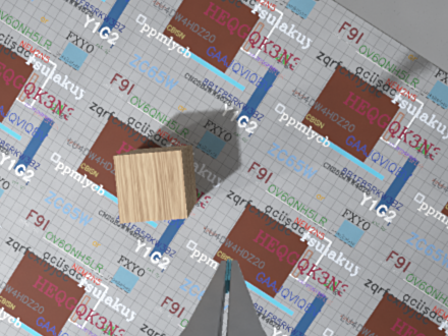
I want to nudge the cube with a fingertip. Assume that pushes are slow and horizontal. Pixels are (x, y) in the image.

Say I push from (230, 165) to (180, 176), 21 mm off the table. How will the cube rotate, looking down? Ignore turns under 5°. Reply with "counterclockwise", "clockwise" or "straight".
straight
